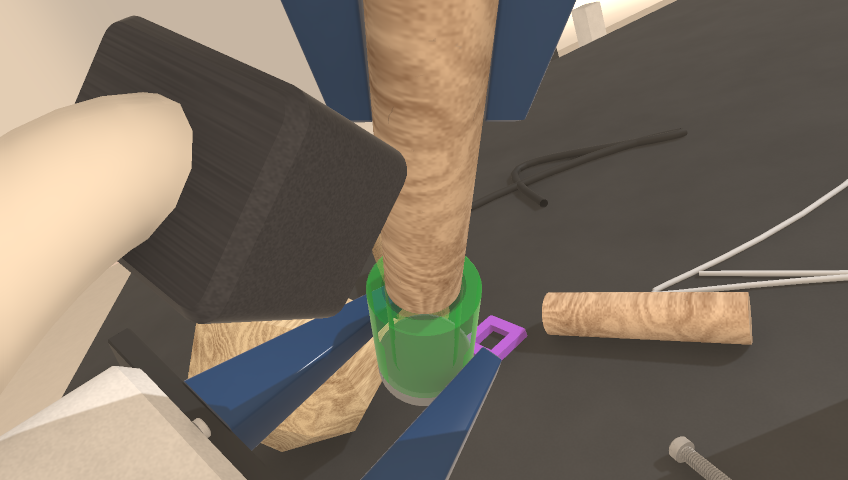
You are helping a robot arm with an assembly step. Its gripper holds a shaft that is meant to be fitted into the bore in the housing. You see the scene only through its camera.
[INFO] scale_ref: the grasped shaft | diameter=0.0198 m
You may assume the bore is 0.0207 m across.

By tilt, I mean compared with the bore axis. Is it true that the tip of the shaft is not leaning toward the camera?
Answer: Yes
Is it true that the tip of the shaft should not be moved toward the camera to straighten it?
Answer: No
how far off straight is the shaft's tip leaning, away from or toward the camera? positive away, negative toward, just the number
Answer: +2°
